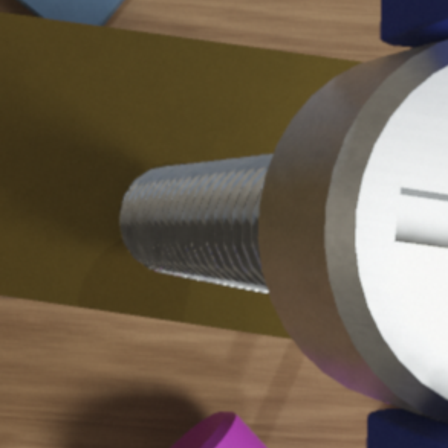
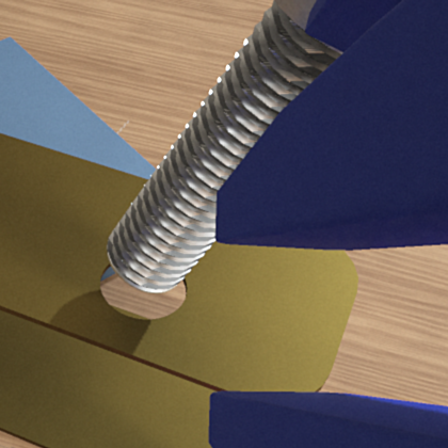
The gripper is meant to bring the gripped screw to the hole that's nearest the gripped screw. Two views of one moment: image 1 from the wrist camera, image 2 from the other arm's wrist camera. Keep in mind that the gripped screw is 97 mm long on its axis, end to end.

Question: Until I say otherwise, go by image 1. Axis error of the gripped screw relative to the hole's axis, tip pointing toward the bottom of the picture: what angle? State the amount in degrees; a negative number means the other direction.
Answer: 0.6
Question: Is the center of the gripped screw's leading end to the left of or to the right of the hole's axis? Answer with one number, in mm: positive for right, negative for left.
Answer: -0.9
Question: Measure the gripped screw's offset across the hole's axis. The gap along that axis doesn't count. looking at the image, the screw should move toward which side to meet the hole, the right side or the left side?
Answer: the right side
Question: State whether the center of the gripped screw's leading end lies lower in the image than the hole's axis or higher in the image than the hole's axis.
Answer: lower
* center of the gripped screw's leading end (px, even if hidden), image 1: [168, 220]
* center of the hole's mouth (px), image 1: [172, 215]
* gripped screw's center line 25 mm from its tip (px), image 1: [220, 221]
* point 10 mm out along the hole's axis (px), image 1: [173, 216]
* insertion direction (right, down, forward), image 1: [0.05, -0.02, 1.00]
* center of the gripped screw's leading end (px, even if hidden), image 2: [143, 259]
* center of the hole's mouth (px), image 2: [143, 285]
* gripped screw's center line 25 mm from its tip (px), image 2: [194, 194]
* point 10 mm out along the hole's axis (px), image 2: [148, 258]
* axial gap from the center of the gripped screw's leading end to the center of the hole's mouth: 9.9 mm
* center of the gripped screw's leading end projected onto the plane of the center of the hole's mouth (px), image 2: [138, 286]
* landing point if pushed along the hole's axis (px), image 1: [167, 219]
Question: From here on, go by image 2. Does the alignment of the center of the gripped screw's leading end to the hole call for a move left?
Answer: no
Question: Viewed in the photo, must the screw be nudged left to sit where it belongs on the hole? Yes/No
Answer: No
